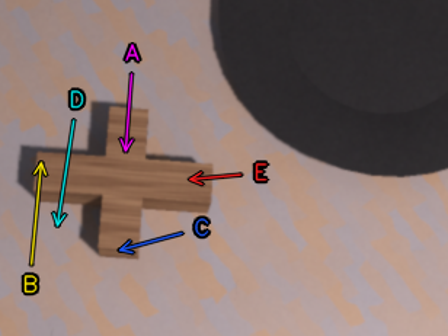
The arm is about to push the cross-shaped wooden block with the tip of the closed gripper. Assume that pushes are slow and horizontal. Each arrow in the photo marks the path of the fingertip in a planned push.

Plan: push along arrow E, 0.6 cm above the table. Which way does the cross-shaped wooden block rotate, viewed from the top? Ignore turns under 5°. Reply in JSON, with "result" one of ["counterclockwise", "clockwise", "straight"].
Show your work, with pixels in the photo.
The push goes from (240, 174) to (190, 179).
In the photo, it goes mostly left.
The center of mass is at (124, 183).
The push's line passes through the center of mass.
Pushing left, through the center of mass, slides it with almost no turn.
Answer: {"result": "straight"}
